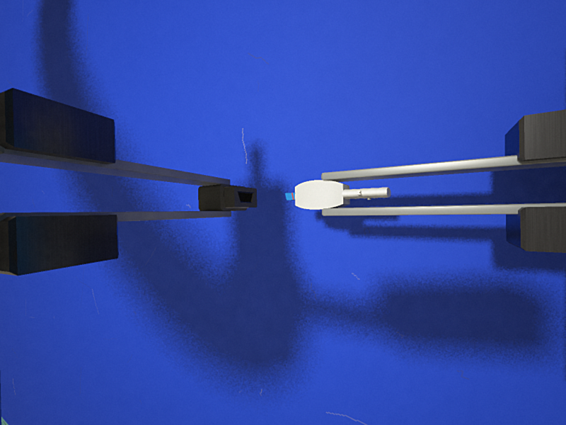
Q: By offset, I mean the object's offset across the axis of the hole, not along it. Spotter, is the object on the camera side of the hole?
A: No
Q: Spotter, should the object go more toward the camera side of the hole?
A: Yes
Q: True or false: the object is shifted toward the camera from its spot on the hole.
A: False
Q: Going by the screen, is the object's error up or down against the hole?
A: The error is down on the screen.
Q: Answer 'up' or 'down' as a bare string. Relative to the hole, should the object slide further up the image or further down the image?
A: up
